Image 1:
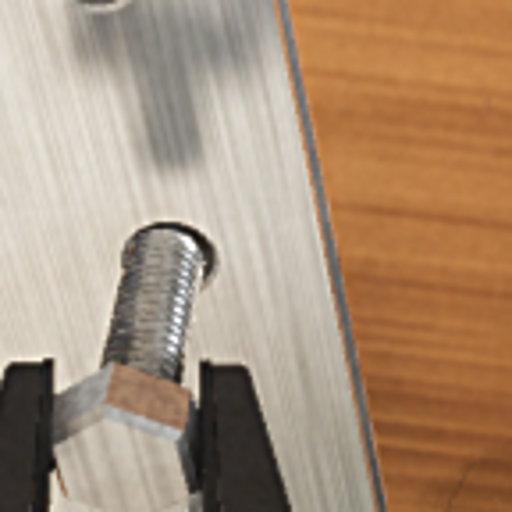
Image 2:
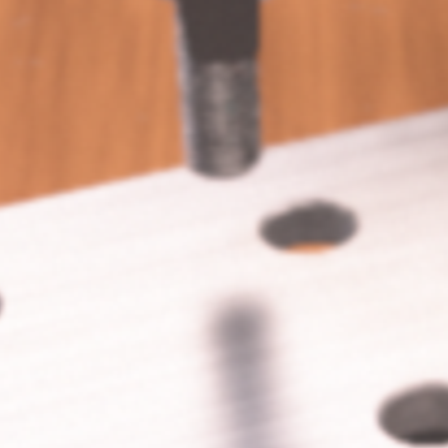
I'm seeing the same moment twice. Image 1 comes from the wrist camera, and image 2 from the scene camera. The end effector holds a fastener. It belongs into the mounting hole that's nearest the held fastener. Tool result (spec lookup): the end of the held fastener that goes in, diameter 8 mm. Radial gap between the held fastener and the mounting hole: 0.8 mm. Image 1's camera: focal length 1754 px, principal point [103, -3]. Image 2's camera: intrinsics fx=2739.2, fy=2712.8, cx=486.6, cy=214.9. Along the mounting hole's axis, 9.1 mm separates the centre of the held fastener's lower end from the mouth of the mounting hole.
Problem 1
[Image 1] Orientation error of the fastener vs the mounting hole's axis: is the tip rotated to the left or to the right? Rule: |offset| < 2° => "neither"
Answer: Right
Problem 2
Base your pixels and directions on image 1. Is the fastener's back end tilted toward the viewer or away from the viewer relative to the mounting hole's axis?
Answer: Away
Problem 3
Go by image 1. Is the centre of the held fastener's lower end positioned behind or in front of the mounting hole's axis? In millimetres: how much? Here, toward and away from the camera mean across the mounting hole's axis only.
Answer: 8 mm in front
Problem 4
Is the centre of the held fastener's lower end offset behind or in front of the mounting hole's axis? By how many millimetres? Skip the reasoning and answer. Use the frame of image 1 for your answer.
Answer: 8 mm in front
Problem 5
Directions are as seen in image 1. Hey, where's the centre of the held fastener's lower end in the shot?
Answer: [165, 257]
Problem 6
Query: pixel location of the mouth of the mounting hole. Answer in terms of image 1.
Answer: [169, 261]
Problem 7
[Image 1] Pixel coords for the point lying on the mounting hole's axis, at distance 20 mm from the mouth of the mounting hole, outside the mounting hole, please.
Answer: [162, 394]
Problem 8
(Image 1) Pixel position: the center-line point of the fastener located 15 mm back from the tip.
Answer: [143, 364]
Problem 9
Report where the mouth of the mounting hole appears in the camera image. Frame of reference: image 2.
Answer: [308, 226]
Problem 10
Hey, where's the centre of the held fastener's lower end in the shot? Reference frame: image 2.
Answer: [223, 159]
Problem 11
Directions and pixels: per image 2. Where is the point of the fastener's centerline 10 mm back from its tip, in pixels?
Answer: [219, 77]
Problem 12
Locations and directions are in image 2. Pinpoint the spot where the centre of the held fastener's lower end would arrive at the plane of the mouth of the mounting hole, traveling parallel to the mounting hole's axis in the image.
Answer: [230, 236]
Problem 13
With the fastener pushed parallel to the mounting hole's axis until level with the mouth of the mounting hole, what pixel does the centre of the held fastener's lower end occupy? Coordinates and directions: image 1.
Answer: [168, 201]
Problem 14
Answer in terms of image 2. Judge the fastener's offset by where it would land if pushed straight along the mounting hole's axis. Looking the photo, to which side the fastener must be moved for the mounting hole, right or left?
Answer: Right
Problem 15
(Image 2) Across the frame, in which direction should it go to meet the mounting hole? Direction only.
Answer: right
